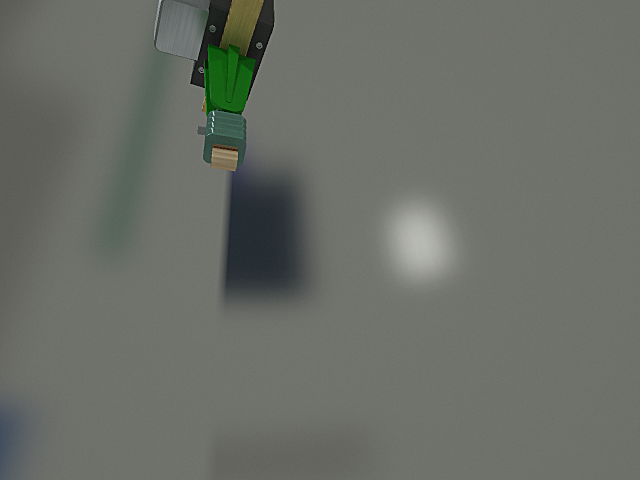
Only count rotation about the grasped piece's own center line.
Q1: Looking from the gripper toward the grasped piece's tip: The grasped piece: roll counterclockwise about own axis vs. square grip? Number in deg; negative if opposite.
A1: -7

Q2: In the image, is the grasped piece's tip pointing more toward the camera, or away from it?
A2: Toward

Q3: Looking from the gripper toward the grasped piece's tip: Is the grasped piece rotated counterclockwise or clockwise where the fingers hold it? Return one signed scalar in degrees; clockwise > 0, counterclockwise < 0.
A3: 7
